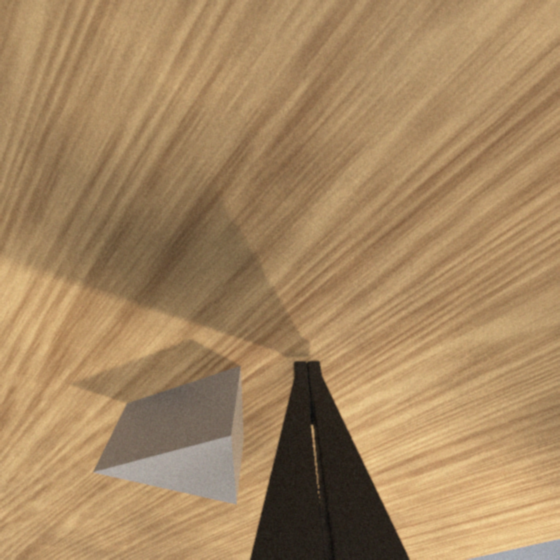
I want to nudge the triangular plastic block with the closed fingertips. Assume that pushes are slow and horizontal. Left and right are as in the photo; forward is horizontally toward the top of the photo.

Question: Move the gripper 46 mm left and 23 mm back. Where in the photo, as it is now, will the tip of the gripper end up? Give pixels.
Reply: [202, 401]

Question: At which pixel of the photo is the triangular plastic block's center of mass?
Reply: [196, 436]

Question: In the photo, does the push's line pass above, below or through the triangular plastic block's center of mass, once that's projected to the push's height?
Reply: Above it

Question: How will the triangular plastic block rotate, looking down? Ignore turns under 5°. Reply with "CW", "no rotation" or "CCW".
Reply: CCW

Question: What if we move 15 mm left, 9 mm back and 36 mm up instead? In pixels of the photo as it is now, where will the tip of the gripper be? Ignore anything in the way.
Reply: [267, 477]

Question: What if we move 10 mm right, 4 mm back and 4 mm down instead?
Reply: [328, 366]

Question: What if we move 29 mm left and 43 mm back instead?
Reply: [242, 425]

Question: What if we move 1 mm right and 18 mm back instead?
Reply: [307, 393]

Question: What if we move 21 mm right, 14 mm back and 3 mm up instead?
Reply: [355, 394]
